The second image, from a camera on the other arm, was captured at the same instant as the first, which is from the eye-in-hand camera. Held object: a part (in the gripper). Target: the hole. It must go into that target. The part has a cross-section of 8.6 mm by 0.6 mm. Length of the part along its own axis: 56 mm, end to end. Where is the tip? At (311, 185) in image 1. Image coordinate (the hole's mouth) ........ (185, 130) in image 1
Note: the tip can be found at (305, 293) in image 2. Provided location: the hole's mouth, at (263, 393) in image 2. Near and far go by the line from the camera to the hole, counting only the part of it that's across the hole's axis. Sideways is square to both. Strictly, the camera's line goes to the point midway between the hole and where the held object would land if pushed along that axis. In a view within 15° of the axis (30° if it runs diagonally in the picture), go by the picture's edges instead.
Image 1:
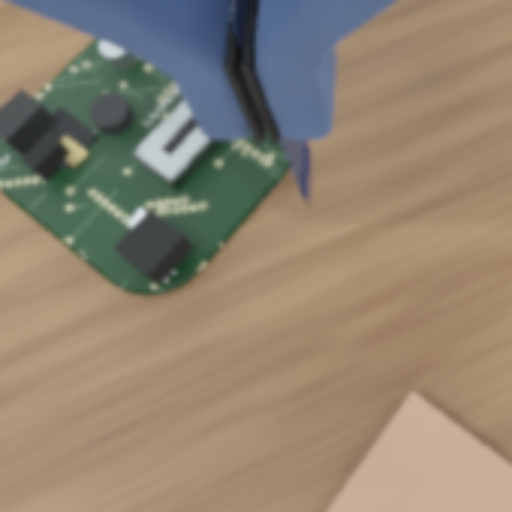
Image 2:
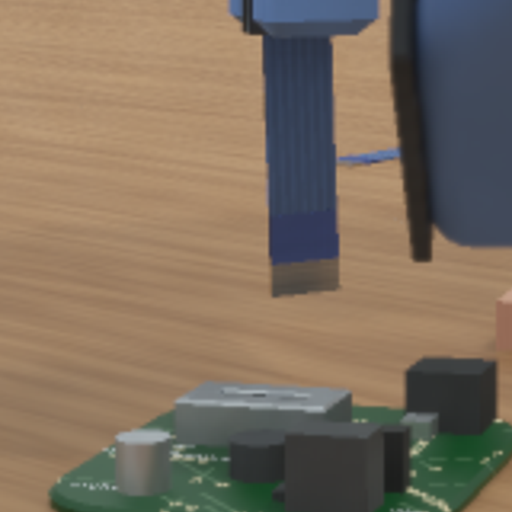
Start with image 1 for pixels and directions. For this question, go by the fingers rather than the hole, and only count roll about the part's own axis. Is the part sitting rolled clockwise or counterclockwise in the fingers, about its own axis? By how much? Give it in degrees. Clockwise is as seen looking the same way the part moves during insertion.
Counterclockwise, 1°
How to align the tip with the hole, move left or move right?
Left
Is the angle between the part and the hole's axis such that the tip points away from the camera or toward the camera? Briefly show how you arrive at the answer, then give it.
Tip at (311, 185)
50 mm back along its center line: (246, 20)
If it were straight, that would be at (258, 31)
The difference has a component of 15.4 px away from the camera
At about 7.19 px/mm, that's 15.4 / 7.19 = 2.1 mm
Its upper end leans asin(2.1 / 50) = 2° that way, so its tip points toward the camera
=> Toward
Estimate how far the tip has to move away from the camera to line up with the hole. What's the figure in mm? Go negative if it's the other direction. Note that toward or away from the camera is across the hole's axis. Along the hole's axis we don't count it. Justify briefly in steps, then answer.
Image 1: tip at (311, 185), hole at (185, 130)
Image 2: tip at (305, 293), hole at (263, 393)
Let g be the gap along the axis, d the offset away from image 1's camera, and s the offset to the right in image 1
s ≈ 15.1 mm
In image 1 it looks -18.0 mm out along the axis: 0.48 g + 0.87 d - 0.08 s = -18.0
In image 2 it looks 12.0 mm out along the axis: 0.97 g - 0.16 d + 0.16 s = 12.0
Solving: g = 6.1 mm, d = -22.7 mm
=> 22.7
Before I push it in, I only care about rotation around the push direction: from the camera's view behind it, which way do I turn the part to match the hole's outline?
Clockwise
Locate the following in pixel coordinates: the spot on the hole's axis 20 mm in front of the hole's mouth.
(154, 78)
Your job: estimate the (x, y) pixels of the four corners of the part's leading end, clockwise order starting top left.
(310, 162), (314, 162), (311, 209), (307, 209)
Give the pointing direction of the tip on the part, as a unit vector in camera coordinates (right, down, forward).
[0.03, 0.47, 0.88]
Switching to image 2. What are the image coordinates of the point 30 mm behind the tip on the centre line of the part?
(297, 48)
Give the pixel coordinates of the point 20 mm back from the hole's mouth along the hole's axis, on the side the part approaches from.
(260, 215)
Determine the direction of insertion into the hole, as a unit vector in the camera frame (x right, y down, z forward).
[0.00, 0.99, 0.14]
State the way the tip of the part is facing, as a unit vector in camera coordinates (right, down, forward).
[0.02, 0.98, 0.18]
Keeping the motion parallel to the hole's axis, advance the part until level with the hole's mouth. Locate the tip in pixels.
(306, 342)
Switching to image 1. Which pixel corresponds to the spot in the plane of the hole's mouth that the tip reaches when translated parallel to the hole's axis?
(315, 198)
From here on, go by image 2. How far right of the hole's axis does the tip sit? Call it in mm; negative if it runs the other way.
5.1
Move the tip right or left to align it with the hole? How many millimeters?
Left, 5.1 mm
